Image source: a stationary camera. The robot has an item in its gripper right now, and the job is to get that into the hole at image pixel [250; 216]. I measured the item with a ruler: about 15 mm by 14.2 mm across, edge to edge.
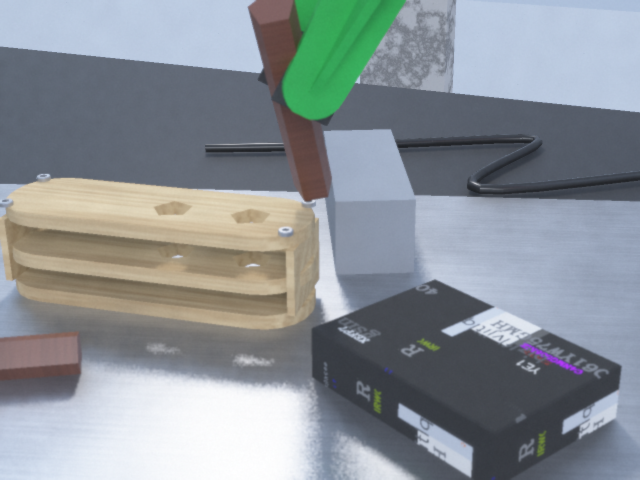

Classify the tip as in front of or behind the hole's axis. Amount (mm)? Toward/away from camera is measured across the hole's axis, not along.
behind, 11.3 mm
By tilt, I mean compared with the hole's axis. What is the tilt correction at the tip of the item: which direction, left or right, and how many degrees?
Left, 8.6°
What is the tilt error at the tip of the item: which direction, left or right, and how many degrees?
Right, 8.6°
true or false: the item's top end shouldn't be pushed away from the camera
false
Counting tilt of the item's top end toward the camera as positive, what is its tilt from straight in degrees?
32.6°
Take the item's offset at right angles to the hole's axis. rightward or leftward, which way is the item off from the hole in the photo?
rightward
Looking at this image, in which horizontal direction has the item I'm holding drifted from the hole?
To the right.
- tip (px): (314, 186)
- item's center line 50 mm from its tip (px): (294, 101)
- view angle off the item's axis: 37.2 degrees
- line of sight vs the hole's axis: 67.8 degrees
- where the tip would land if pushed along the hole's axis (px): (314, 203)
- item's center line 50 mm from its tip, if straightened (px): (312, 59)
